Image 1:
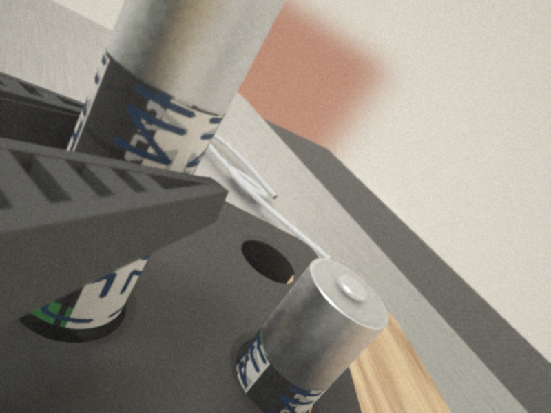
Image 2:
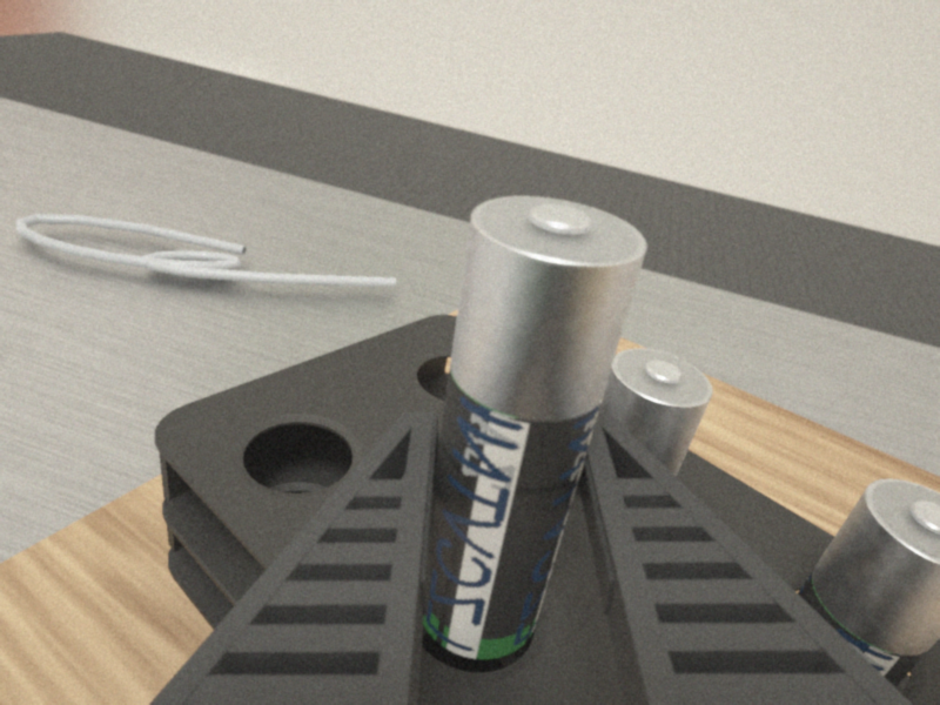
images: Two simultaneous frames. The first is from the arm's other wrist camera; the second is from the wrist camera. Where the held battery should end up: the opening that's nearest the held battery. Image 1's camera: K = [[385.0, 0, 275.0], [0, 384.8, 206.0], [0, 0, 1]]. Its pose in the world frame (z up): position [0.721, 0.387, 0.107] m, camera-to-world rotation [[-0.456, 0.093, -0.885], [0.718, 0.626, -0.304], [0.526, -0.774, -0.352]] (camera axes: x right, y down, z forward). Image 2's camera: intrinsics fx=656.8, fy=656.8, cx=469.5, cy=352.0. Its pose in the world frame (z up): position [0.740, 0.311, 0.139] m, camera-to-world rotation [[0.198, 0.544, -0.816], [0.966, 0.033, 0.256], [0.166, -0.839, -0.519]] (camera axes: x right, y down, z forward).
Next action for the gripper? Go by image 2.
It's lined up and straight, so guide it straight in.
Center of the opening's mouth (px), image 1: x=73, y=295
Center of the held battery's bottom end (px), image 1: x=74, y=290
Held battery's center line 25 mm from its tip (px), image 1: x=118, y=194
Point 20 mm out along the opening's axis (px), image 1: x=108, y=224
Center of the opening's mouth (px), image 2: x=472, y=608
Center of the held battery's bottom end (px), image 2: x=477, y=604
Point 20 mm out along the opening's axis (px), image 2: x=493, y=529
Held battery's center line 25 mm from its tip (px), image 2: x=499, y=500
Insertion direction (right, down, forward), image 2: [-0.17, 0.84, 0.52]
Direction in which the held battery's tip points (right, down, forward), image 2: [-0.13, 0.84, 0.52]
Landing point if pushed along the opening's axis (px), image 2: x=475, y=612
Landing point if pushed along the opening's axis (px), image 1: x=70, y=297

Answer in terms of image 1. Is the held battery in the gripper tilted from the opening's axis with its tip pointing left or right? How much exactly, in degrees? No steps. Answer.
1° right
